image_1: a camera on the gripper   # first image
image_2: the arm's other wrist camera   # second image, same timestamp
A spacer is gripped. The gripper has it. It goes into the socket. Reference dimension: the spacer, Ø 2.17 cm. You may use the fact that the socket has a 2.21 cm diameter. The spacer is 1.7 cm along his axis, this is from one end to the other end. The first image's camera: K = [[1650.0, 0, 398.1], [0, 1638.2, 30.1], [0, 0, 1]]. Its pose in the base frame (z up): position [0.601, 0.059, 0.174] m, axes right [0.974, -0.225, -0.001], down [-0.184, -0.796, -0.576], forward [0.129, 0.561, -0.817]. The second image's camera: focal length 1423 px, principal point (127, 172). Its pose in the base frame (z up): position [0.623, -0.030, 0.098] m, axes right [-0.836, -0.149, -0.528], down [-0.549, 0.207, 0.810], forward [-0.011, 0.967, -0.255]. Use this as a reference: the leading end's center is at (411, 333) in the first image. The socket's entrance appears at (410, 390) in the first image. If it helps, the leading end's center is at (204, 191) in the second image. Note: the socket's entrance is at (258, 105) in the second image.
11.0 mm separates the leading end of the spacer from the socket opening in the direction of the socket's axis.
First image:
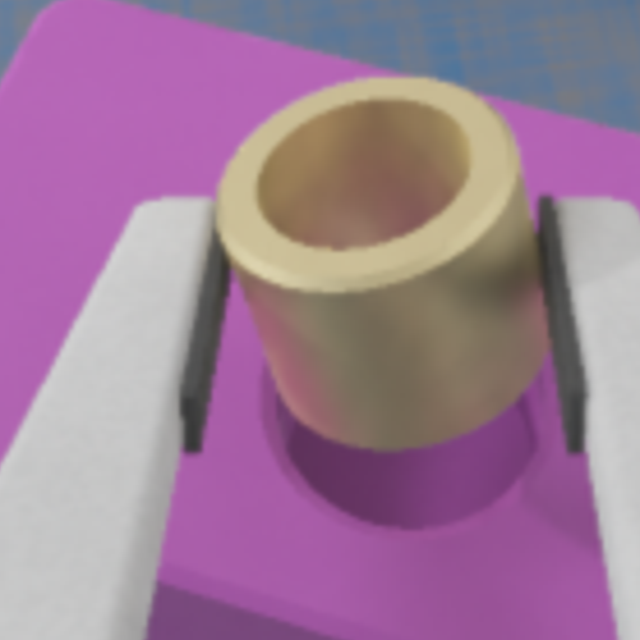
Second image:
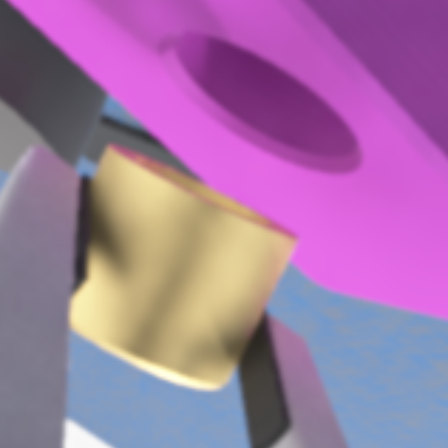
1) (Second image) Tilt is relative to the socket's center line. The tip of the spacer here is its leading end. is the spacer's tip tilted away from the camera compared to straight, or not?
no

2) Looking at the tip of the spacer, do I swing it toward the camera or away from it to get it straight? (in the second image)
Away

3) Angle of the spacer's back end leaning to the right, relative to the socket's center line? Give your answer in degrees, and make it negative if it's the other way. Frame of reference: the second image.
6

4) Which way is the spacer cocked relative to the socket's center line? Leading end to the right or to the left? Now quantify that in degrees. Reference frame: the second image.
left, 6 degrees

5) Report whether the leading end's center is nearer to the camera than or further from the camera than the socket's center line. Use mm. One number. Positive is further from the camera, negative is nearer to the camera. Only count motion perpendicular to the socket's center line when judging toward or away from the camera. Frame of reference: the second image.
0

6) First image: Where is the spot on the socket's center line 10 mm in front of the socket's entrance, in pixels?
(411, 339)

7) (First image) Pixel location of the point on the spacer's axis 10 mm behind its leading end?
(384, 242)

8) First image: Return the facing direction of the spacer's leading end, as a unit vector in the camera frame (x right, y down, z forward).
[0.20, 0.78, 0.60]

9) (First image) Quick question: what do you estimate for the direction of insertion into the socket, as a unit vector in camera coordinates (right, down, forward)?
[0.00, 0.58, 0.82]

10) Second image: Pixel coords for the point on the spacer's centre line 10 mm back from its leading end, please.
(161, 278)

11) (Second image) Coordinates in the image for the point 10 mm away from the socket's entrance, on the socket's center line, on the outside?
(209, 183)

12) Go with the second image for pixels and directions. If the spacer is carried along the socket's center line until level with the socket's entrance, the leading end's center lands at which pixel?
(258, 105)

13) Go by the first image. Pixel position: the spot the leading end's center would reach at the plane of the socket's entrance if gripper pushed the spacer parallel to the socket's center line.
(410, 391)

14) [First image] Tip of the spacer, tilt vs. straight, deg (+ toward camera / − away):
17°
